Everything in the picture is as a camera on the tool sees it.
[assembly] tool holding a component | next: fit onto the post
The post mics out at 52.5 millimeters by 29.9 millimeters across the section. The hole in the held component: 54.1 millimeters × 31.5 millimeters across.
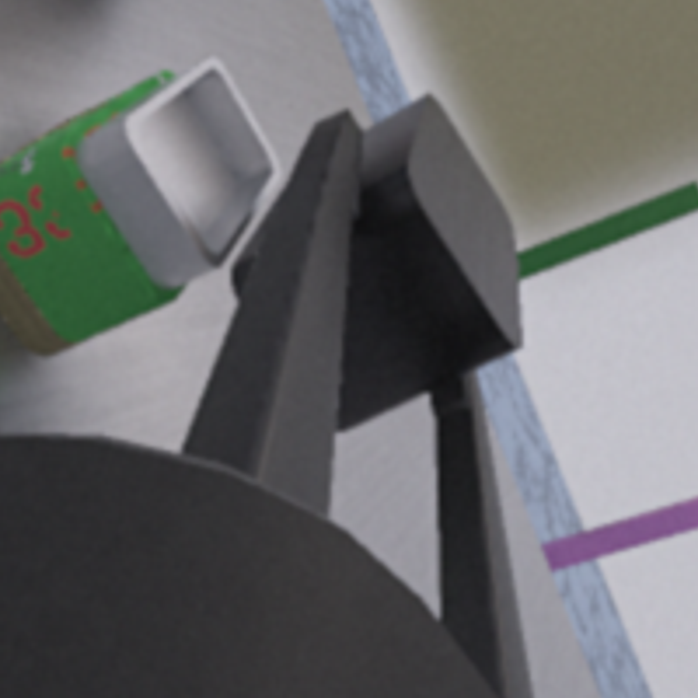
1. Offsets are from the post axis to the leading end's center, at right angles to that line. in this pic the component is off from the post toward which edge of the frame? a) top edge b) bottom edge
b
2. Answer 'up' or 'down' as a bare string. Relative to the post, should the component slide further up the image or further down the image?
up
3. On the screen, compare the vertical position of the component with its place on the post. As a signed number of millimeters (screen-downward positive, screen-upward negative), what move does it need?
-31.5 mm
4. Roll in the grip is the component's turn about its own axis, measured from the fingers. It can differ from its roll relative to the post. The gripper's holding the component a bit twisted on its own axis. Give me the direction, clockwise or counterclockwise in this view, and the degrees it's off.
Clockwise, 12°
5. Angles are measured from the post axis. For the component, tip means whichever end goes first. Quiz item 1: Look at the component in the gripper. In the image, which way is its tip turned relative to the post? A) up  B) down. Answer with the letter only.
B
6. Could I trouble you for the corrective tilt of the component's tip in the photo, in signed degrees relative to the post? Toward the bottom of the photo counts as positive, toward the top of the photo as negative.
-5°
